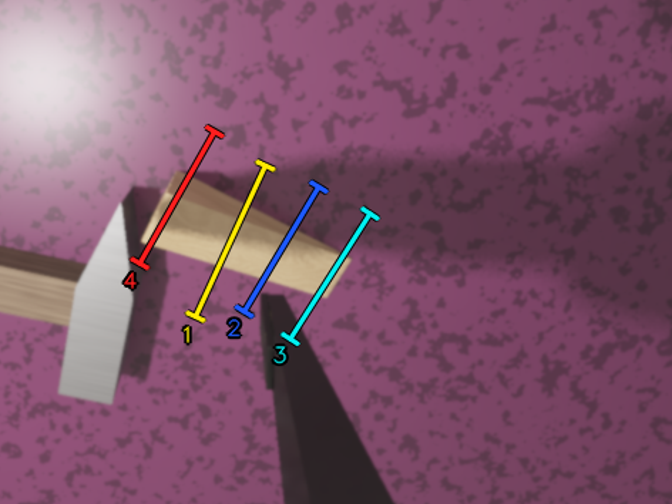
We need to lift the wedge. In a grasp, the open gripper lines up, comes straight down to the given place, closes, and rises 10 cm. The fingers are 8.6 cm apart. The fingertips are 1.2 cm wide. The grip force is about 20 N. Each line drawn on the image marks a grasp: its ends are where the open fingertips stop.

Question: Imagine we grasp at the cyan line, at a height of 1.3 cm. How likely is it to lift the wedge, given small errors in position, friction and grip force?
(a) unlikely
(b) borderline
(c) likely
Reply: a
